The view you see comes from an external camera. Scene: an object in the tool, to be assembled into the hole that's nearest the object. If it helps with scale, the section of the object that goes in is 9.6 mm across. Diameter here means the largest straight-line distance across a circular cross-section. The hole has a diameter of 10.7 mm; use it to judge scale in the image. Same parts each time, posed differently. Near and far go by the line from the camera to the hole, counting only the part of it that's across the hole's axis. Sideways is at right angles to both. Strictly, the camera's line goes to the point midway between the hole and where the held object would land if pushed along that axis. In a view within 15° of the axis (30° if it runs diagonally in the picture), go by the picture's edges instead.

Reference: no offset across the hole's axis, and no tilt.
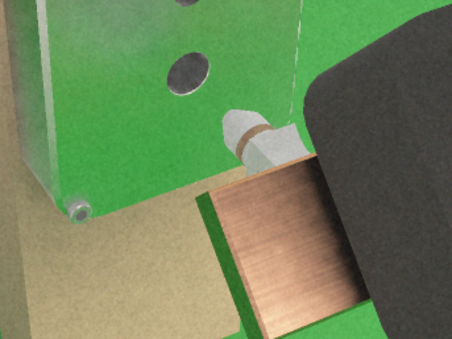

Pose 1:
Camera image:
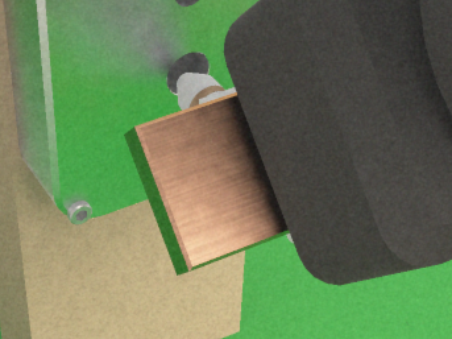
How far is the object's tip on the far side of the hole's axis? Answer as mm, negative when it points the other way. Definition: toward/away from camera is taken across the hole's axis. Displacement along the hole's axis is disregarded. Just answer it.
-2.0
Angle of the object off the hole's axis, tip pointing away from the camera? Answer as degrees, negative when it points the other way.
0
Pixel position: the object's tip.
(185, 81)
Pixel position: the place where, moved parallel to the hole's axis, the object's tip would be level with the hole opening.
(179, 74)
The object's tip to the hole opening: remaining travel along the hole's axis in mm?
2.9 mm

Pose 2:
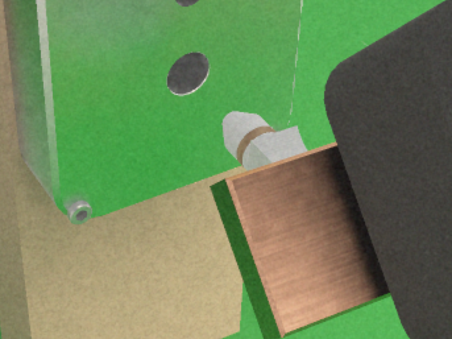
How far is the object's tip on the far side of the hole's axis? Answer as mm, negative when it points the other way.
-2.4
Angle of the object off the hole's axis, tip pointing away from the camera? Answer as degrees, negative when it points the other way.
0
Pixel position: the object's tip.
(231, 120)
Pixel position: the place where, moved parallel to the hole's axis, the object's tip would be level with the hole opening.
(182, 69)
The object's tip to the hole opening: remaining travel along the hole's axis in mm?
21.1 mm

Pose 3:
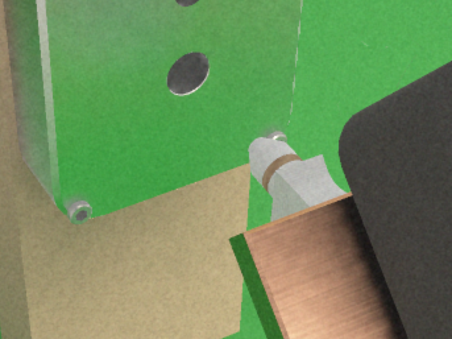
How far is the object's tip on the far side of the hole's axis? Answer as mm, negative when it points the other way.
4.0
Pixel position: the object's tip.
(257, 146)
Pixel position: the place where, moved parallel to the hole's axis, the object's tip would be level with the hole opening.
(196, 83)
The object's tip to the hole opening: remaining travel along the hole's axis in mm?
25.9 mm

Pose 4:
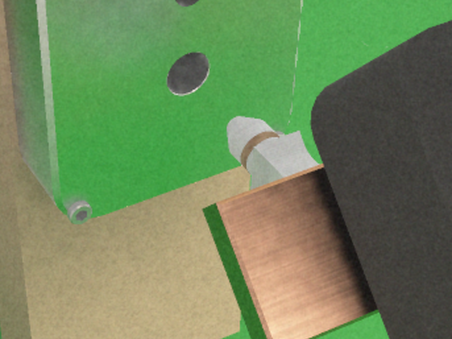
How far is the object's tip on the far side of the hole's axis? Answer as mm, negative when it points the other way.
1.5
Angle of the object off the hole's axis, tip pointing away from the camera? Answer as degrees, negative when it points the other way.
0
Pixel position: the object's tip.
(235, 125)
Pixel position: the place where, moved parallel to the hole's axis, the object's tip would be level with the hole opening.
(190, 78)
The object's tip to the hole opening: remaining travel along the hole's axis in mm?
19.6 mm

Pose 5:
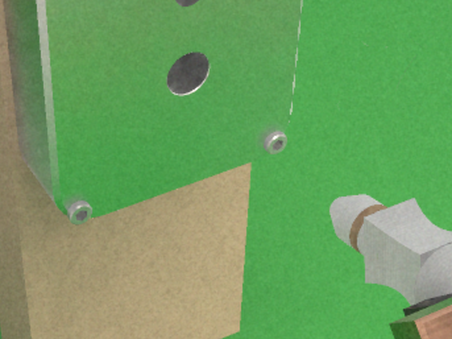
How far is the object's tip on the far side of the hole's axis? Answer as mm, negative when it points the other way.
-2.5
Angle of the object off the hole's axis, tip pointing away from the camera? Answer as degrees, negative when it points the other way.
11
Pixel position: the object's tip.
(339, 207)
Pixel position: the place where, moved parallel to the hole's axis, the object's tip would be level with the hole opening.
(192, 58)
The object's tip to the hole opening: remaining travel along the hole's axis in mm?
56.6 mm

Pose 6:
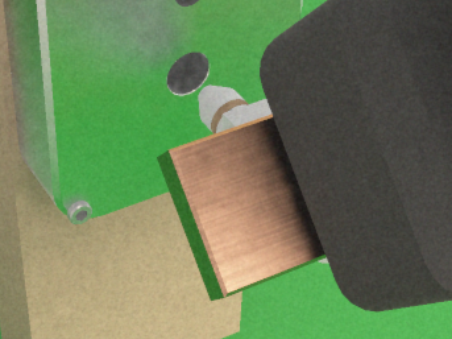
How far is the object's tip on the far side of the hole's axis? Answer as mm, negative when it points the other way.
-0.4
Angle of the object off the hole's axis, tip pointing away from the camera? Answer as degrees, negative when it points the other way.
0
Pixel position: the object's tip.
(207, 94)
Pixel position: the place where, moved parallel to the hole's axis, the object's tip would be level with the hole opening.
(187, 73)
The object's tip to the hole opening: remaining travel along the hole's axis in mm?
8.9 mm

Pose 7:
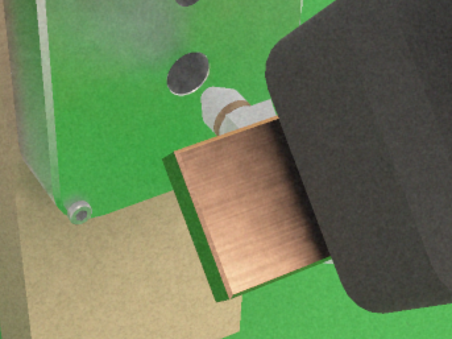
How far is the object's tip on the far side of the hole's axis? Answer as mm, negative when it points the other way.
-0.1
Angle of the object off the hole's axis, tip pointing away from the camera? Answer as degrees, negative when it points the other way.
0
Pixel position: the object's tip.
(209, 95)
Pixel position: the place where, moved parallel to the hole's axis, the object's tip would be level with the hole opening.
(188, 73)
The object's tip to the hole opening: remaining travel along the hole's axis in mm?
9.4 mm
